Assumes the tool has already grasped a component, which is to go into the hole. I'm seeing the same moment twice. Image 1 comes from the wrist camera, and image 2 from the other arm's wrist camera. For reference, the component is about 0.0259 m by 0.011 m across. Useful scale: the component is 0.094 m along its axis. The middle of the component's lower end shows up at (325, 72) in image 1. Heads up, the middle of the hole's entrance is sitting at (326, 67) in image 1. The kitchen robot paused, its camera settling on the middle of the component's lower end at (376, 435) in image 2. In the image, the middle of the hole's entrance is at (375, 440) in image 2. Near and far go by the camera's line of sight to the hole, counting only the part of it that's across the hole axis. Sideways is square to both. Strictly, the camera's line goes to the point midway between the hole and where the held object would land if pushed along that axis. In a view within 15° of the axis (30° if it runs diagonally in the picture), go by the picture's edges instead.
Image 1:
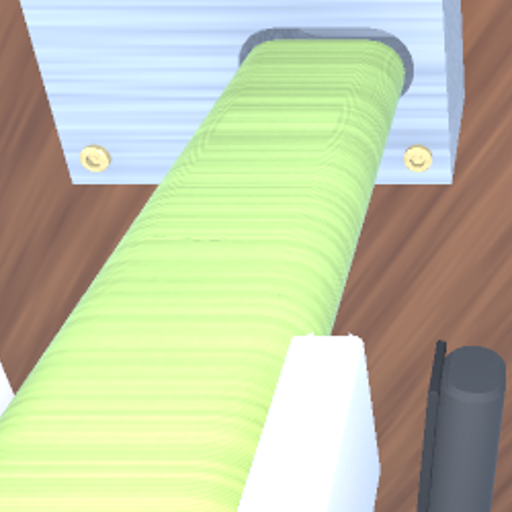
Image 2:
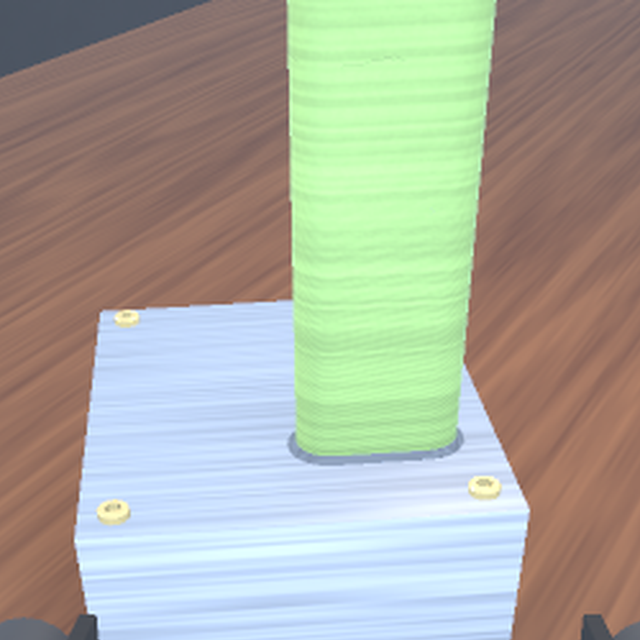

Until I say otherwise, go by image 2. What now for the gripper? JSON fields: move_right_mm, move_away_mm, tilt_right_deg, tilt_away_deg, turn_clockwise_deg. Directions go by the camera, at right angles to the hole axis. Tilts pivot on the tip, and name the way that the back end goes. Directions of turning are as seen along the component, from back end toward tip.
{"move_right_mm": 0.0, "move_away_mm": 0.3, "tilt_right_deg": 0, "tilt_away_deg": 0, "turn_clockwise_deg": 0}
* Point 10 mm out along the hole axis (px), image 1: (313, 93)
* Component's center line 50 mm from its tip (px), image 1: (240, 249)
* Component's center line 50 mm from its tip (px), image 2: (388, 100)
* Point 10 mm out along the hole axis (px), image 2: (377, 384)
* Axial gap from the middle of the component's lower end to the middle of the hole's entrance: 1 mm
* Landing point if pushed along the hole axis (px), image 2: (375, 441)
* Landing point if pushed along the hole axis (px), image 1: (326, 69)
